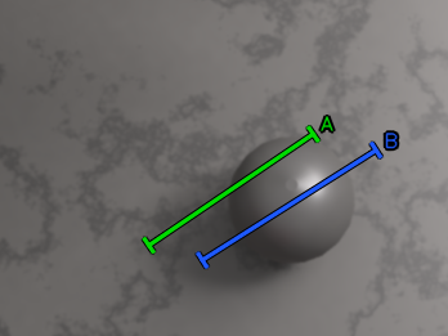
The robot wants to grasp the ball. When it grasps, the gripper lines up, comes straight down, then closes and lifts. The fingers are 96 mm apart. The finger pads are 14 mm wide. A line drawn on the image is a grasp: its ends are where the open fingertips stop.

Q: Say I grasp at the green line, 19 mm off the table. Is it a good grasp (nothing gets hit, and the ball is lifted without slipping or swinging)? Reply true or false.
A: false
